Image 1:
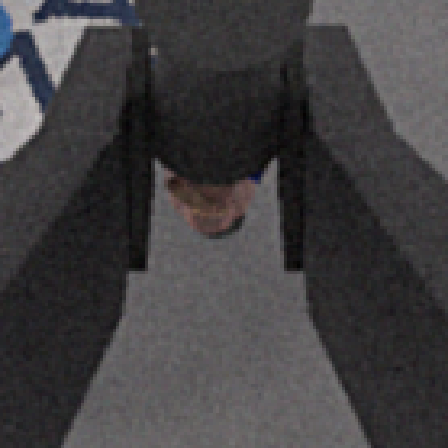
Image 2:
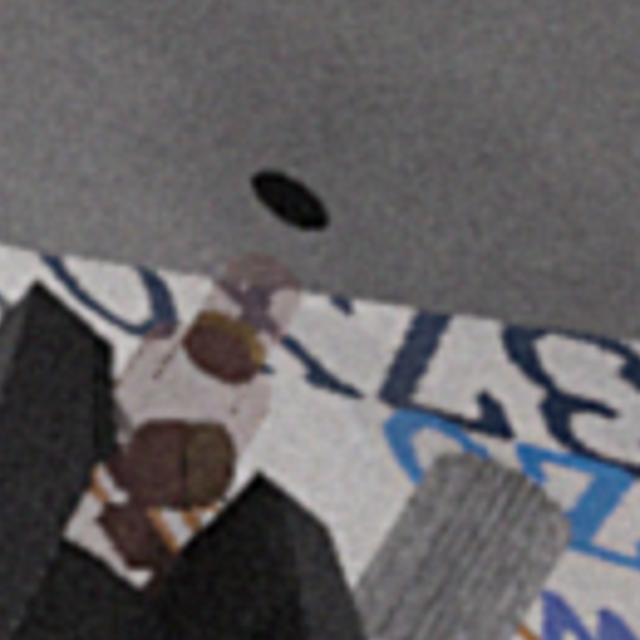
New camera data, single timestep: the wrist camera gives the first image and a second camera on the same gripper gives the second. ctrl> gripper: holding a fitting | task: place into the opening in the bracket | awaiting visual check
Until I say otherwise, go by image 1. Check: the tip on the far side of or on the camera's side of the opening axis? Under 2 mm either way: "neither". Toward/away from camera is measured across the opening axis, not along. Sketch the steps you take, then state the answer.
Image 1: tip at [208, 209], opening at [216, 213]
Image 2: tip at [267, 280], opening at [290, 201]
Let g be the gap along the axis, d the offset away from image 1's camera, and s the offset to the right in image 1
s ≈ -1.0 mm
In image 1 it looks 0.5 mm out along the axis: 0.47 g + 0.88 d = 0.5
In image 2 it looks 5.8 mm out along the axis: 0.88 g + 0.46 d - 0.12 s = 5.8
Solving: g = 8.5 mm, d = -4.0 mm
=> camera's side
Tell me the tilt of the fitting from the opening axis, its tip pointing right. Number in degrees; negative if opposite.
-1
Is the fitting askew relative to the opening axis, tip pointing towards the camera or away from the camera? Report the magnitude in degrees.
away, 10°
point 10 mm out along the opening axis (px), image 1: [217, 175]
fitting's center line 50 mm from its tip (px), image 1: [219, 41]
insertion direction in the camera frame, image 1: [0.00, 0.55, 0.84]
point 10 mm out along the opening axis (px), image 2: [224, 296]
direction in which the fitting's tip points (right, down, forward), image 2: [0.47, -0.71, 0.52]
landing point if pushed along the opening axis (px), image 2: [324, 197]
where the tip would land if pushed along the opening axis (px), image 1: [209, 241]
